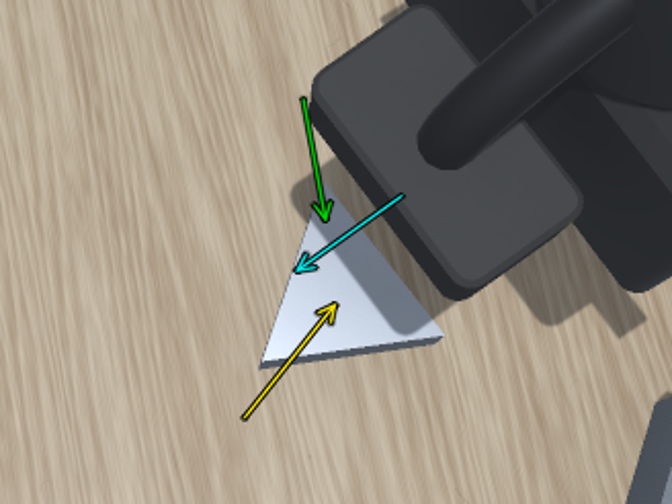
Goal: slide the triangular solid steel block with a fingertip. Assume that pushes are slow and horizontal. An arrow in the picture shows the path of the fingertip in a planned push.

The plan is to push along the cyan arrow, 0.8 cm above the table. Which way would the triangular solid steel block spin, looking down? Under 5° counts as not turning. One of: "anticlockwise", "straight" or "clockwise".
anticlockwise
